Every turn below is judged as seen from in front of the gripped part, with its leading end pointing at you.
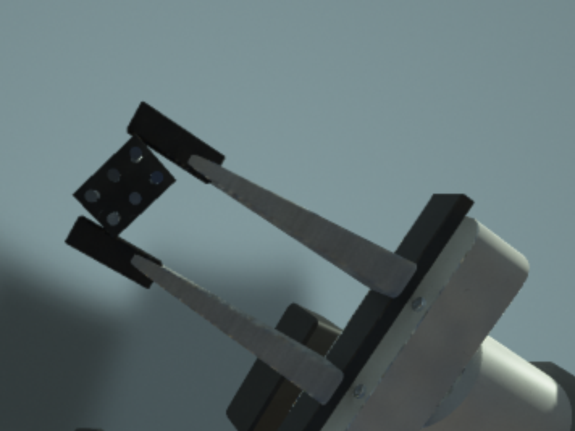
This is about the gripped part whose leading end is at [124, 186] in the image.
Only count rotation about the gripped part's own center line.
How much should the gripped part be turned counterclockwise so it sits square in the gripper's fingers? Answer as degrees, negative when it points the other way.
17
